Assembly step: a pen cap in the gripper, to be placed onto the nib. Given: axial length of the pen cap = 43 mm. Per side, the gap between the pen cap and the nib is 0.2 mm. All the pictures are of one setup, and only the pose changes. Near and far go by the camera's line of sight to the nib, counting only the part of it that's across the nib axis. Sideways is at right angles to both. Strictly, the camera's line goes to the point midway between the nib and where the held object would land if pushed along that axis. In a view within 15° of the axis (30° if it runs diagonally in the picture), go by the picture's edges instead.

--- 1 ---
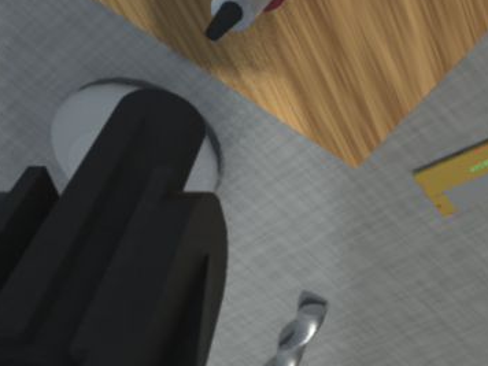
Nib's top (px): [212, 34]
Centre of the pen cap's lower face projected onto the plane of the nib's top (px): [226, 42]
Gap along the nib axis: 27.5 mm

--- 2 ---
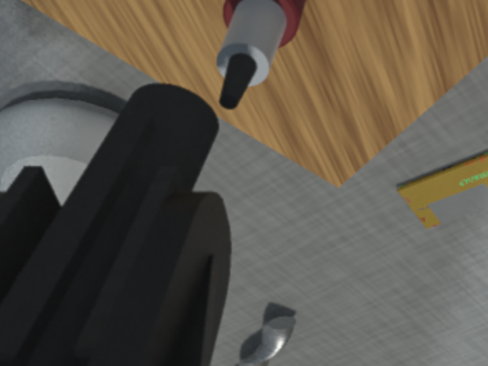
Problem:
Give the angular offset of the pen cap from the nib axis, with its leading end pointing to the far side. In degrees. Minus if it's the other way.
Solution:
-7.3
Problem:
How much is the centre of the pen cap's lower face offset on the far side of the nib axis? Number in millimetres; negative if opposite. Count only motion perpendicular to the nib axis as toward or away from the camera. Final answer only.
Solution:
3.8
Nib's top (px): [228, 102]
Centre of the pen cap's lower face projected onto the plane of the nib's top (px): [180, 103]
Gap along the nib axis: 2.9 mm

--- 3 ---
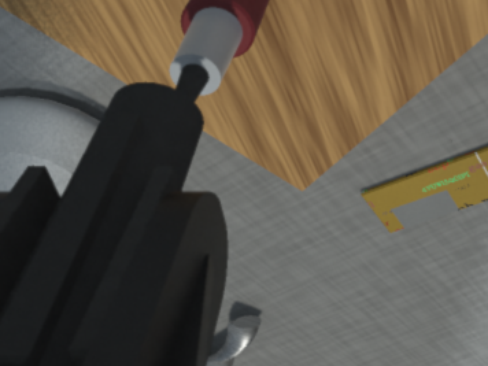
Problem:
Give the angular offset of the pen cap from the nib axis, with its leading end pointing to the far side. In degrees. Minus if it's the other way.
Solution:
-5.5
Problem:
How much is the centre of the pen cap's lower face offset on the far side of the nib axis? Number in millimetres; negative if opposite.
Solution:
-2.6
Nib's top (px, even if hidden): [177, 111]
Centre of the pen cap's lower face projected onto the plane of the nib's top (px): [168, 94]
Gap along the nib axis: 5.0 mm

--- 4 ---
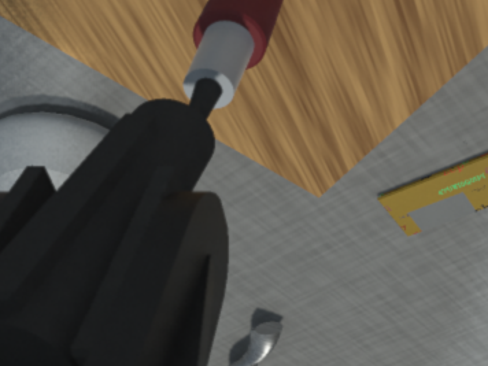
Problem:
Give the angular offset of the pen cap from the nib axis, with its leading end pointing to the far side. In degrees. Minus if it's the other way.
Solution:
6.2
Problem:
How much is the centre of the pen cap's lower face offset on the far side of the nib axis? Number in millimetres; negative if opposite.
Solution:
-0.5
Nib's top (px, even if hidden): [192, 126]
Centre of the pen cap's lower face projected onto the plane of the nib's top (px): [180, 119]
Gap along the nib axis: 4.1 mm
